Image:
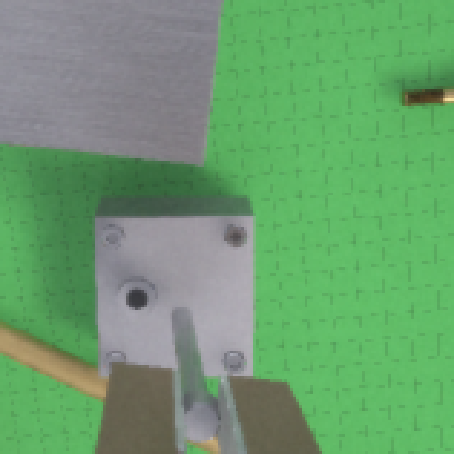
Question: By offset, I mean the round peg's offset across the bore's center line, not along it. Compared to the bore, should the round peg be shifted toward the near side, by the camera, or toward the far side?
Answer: Toward the near side, 2.2 mm.
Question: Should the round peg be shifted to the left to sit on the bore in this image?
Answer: Yes
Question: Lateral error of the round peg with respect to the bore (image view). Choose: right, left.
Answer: Right
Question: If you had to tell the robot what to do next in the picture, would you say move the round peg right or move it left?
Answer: I'd say move it left.
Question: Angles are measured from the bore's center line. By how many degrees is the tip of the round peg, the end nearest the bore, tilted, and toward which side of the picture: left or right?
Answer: 4° to the left
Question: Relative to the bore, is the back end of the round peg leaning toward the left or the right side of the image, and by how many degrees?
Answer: Toward the right side, 4 degrees
